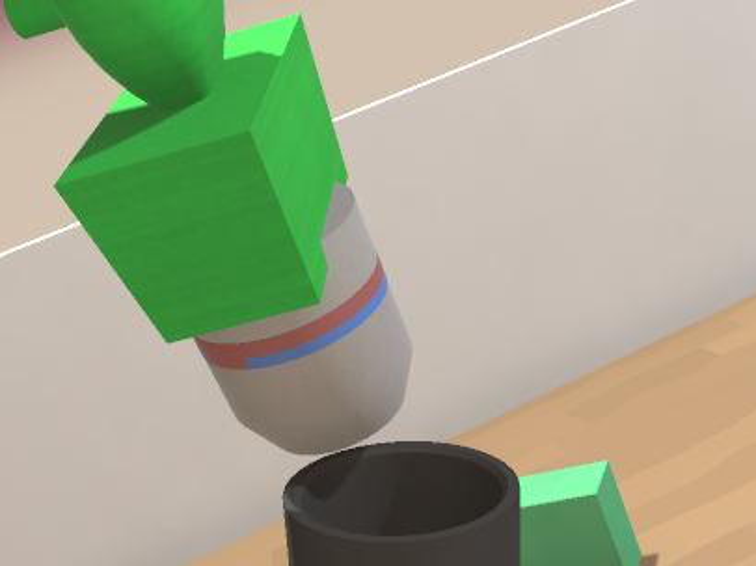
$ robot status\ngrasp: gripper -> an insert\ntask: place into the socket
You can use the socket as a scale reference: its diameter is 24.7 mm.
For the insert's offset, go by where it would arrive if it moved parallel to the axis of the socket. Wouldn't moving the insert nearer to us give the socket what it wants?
Yes
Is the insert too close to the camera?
No.
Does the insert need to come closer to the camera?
Yes.
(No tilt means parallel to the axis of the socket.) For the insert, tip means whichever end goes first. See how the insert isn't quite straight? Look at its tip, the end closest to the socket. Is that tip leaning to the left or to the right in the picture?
Right
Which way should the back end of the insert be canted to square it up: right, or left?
It should be canted right.
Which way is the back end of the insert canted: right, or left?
It's canted left.
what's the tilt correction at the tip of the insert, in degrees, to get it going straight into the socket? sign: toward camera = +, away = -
+11.6°
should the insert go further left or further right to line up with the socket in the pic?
further right
